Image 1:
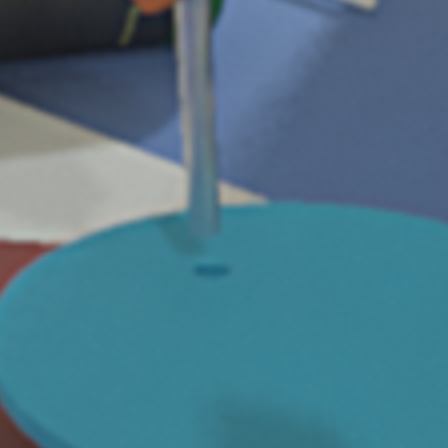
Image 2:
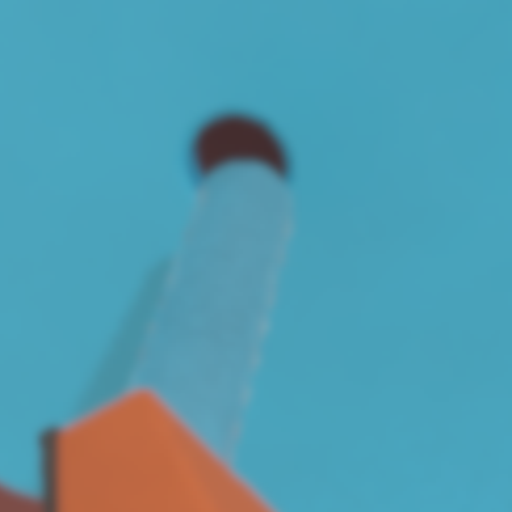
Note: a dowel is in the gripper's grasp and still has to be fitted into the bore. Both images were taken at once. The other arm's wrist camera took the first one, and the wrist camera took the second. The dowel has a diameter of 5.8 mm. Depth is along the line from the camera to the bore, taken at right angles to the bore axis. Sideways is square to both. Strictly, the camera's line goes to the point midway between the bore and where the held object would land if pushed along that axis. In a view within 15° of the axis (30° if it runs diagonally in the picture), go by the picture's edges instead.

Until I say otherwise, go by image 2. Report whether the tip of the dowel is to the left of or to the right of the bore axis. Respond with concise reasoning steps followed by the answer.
Tip at (245, 208), bore at (235, 166)
Gap along the axis ≈ 7.7 mm
Pushed straight in, it lands at (263, 171)
Its miss has a component of 28.0 px to the right
Scale that way ≈ 16.1 px/mm
Offset = 28.0 / 16.1 = 1.7 mm
=> Right
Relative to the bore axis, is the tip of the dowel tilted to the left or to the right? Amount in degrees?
4° left
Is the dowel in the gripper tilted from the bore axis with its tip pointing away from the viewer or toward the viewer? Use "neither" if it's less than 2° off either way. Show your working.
Tip at (245, 208)
20 mm back along its center line: (201, 352)
If it were straight, that would be at (187, 324)
The difference has a component of 17.9 px away from the viewer
At about 18.13 px/mm, that's 17.9 / 18.13 = 1.0 mm
Its tail end leans asin(1.0 / 20) = 3° that way, so its tip points toward the viewer
=> Toward
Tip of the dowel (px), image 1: (204, 231)
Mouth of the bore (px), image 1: (211, 268)
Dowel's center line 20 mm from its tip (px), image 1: (199, 123)
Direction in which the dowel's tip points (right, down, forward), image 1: [0.04, 0.95, 0.31]
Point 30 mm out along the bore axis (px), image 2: (143, 333)
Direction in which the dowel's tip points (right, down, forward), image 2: [0.24, -0.49, 0.84]
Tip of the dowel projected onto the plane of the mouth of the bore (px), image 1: (203, 270)
